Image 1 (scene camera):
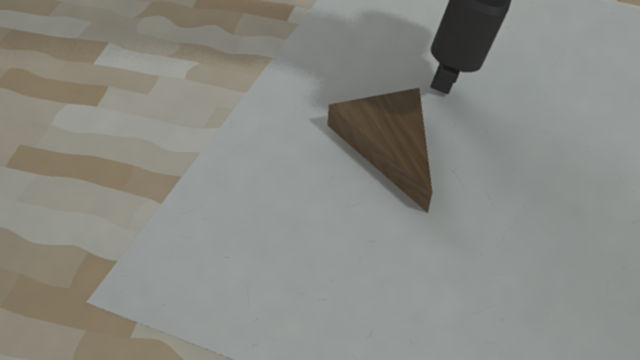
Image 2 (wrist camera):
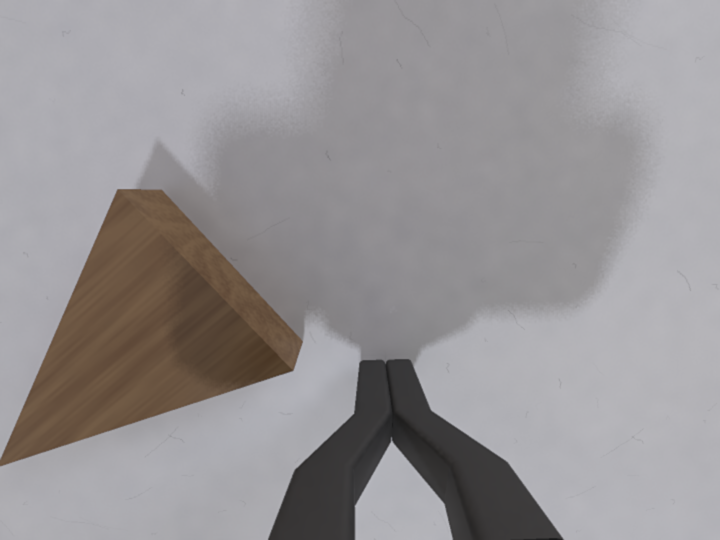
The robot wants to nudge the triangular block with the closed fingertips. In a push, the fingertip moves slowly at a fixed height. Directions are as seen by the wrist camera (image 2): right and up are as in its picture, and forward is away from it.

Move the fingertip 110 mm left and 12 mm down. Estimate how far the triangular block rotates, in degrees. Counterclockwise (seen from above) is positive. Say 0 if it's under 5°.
-10
